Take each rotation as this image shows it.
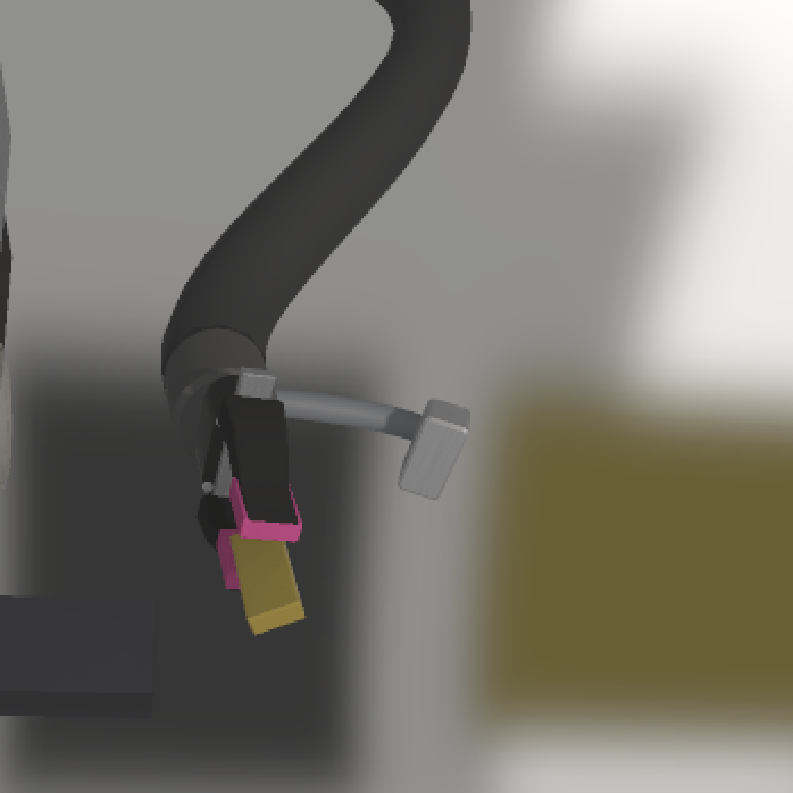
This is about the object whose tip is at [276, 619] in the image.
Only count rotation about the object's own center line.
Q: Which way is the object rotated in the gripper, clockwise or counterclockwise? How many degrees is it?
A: counterclockwise, 31 deg

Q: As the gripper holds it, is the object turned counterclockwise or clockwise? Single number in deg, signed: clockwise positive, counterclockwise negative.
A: -31
